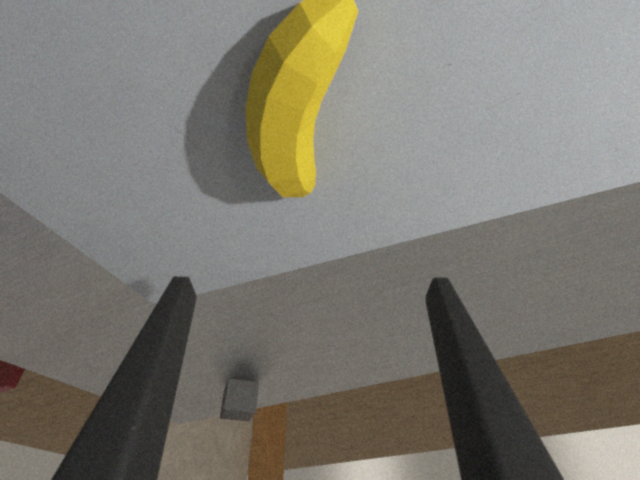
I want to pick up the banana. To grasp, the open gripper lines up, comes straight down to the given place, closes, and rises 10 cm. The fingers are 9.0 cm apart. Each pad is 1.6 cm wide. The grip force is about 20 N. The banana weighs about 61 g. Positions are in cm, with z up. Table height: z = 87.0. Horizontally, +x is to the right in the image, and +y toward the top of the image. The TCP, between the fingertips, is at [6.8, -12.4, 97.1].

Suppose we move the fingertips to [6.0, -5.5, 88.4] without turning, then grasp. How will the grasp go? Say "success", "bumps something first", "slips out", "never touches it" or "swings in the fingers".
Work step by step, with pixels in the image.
Open fingertips: [175, 1] and [403, 5]
Their height above the table: 1.4 cm
Way in: clear.
The fingers overlap it by 1.1 cm from their tips.
They meet a corner or a slope.
That's too steep for friction to hold.
Answer: slips out
